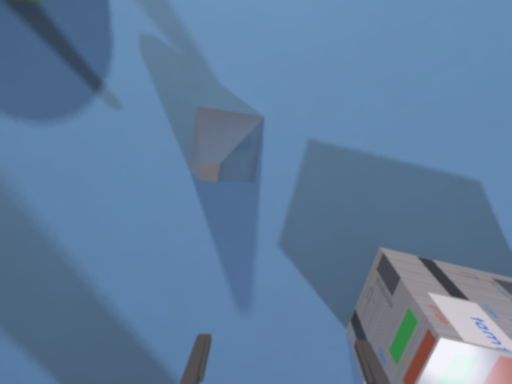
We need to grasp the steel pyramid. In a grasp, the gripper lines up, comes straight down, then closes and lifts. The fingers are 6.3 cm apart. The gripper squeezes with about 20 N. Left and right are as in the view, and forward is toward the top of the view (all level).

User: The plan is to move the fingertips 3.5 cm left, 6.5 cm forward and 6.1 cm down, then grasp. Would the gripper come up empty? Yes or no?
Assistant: No

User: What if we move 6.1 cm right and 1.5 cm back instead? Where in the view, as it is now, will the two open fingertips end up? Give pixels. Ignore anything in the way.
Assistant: (345, 367) and (487, 372)

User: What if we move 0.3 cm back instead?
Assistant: (211, 342) and (353, 348)
